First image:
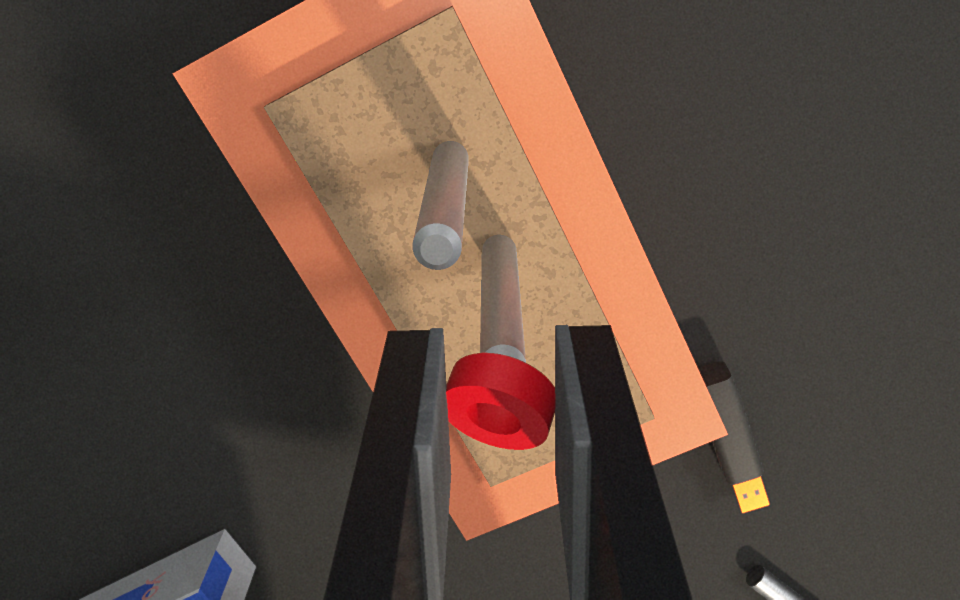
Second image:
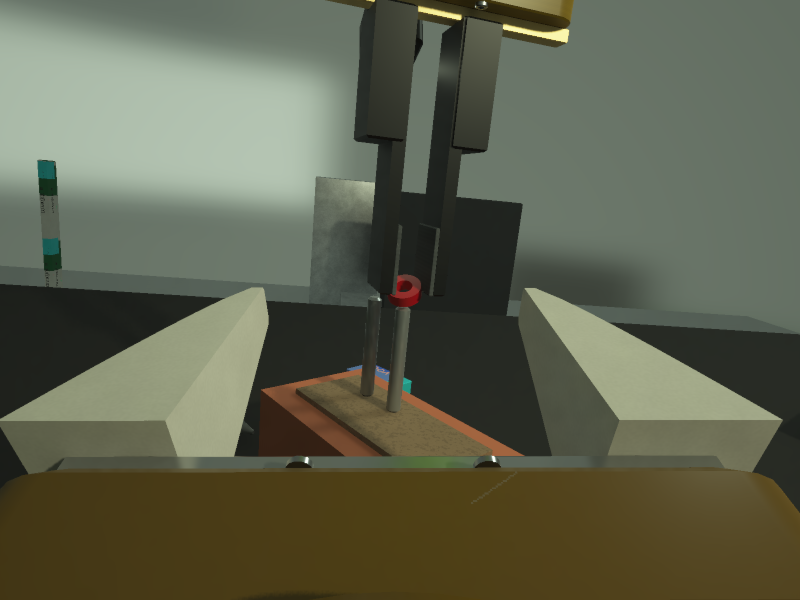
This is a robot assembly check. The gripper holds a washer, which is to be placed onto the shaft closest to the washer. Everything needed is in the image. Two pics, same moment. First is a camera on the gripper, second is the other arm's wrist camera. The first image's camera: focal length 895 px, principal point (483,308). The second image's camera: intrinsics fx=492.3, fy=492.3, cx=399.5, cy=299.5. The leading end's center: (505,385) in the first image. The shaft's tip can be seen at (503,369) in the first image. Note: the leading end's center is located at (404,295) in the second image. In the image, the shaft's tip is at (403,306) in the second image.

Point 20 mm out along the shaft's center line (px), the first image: (505,441)
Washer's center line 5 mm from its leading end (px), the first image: (495,414)
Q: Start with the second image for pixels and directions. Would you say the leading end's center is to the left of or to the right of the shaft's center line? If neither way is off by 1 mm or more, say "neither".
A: neither
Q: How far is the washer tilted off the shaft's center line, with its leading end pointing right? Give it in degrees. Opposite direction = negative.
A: 9
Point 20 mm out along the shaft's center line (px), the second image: (407,264)
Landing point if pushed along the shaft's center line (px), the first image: (504,367)
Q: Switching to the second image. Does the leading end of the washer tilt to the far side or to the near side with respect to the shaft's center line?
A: Far side
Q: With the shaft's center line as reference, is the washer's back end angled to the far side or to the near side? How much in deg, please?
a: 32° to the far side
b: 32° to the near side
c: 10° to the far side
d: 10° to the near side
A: b
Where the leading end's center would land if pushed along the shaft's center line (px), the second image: (403,306)
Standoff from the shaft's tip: 5.4 mm
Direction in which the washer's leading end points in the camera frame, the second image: [0.09, 0.71, 0.70]
